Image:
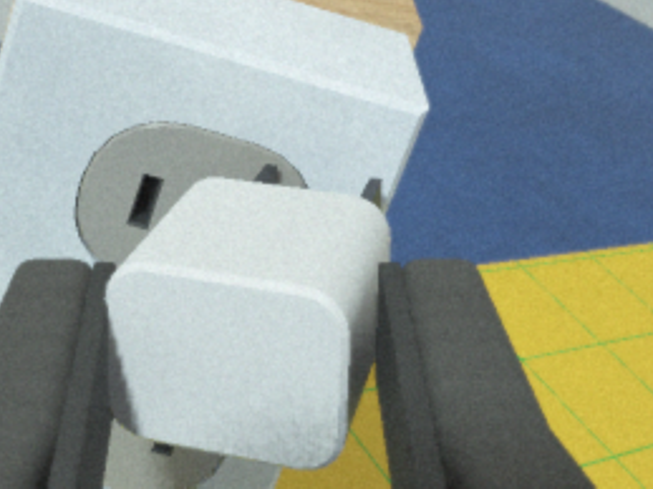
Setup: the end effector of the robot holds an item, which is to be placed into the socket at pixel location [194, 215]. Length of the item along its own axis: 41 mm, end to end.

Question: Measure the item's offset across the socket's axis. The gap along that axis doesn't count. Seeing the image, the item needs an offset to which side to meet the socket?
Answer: The left

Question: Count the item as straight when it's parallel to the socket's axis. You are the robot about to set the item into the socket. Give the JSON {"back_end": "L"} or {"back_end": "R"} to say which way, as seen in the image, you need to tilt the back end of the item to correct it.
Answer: {"back_end": "R"}

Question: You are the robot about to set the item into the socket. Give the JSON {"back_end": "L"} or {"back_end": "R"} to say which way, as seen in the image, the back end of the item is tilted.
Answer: {"back_end": "L"}

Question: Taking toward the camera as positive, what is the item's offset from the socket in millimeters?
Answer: 4.7 mm

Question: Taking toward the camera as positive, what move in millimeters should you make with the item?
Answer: -4.7 mm

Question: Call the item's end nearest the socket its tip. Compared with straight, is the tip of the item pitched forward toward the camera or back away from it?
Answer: The tip is pitched back away from the camera.

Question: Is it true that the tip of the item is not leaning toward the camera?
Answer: Yes

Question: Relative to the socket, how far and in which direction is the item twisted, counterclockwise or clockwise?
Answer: It's twisted 18° counterclockwise.
